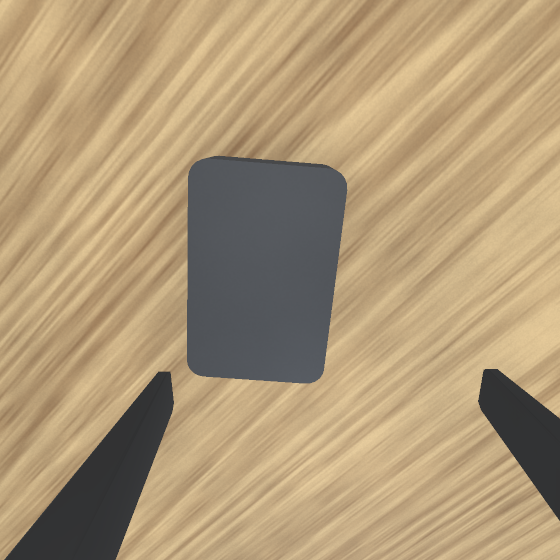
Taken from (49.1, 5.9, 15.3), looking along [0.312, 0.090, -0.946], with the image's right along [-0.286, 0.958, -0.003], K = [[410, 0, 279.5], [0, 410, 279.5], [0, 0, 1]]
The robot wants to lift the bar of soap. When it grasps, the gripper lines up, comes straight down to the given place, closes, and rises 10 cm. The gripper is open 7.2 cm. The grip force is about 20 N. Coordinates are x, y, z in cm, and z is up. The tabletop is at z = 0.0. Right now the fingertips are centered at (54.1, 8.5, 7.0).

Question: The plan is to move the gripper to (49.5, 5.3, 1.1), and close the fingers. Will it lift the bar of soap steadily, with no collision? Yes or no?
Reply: No

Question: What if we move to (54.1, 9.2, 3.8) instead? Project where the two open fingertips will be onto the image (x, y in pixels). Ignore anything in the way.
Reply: (220, 332) and (452, 331)
